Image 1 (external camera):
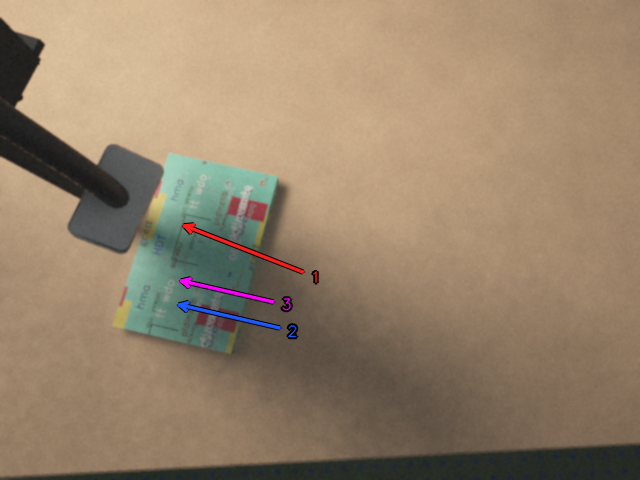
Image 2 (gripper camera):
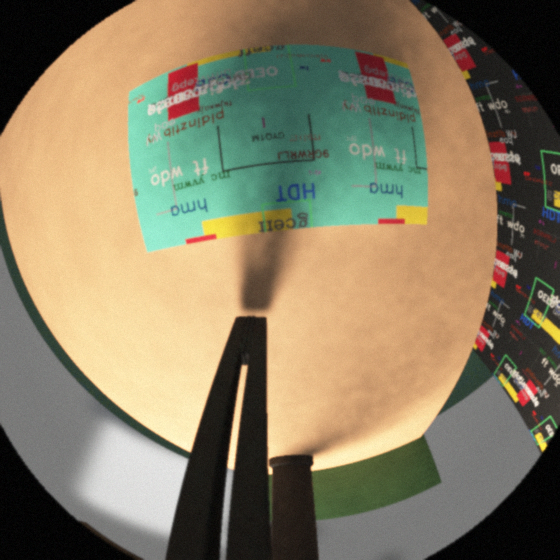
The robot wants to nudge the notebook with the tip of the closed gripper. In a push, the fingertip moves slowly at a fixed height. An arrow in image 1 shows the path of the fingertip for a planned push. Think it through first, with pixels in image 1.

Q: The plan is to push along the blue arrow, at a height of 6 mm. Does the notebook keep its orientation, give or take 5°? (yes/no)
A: Center of mass: (200, 249)
Path: (279, 327) to (179, 304)
Looking along the push, its line passes 46 mm left of the center of mass.
Pushing on the left turns it clockwise.
Answer: no
